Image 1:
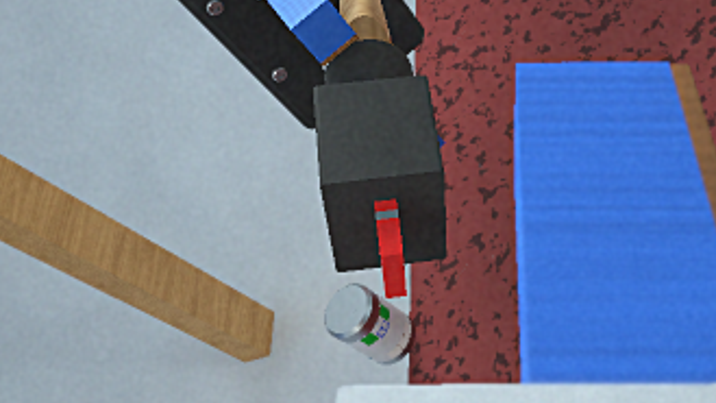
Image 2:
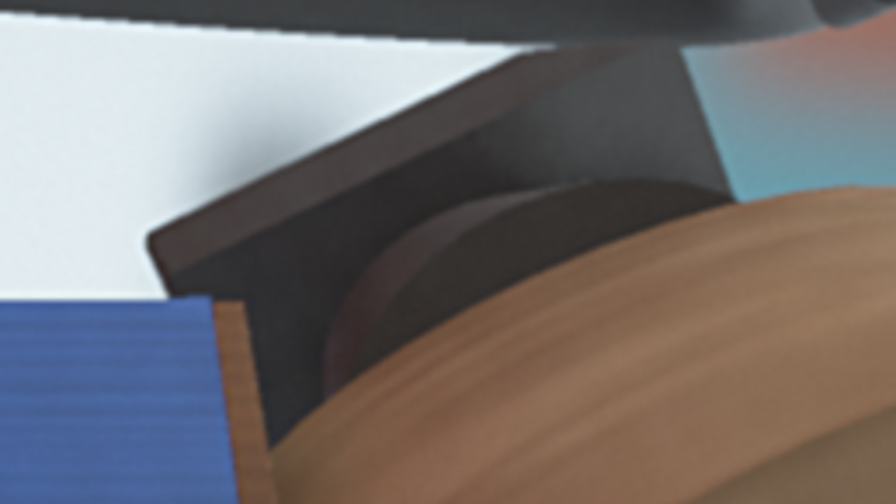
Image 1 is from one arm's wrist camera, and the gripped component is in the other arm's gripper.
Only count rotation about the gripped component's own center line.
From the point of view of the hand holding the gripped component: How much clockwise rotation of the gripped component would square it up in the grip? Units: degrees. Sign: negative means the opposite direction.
26
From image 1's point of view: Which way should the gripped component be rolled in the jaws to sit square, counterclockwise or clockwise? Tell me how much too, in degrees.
26° counterclockwise
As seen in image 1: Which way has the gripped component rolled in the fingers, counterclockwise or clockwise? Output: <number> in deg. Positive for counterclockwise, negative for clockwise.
-26
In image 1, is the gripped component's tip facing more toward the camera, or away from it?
Toward
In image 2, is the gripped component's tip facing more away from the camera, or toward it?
Away
